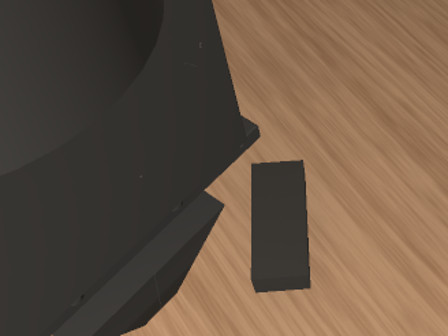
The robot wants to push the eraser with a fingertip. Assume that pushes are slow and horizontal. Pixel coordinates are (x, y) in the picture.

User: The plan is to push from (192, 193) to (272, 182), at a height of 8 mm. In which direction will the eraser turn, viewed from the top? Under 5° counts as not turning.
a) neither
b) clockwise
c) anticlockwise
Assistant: b
